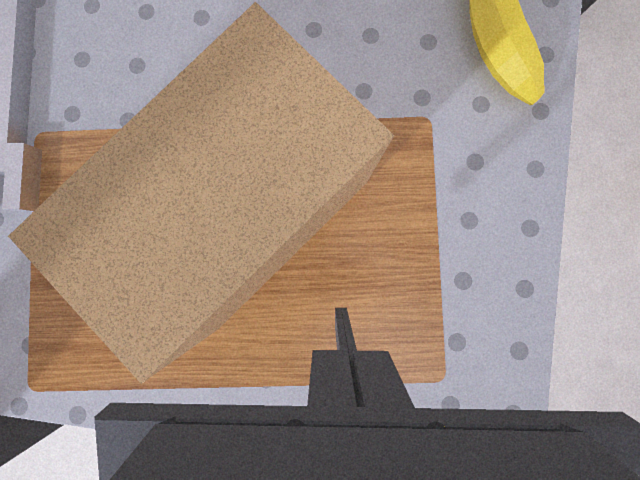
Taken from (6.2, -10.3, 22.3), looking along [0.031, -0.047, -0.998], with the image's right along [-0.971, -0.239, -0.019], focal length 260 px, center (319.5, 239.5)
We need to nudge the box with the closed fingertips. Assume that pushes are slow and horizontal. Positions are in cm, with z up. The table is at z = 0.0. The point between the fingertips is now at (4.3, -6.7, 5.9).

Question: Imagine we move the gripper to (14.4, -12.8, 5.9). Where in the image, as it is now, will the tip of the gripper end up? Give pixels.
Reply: (210, 184)

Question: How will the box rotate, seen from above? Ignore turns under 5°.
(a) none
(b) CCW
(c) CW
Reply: a
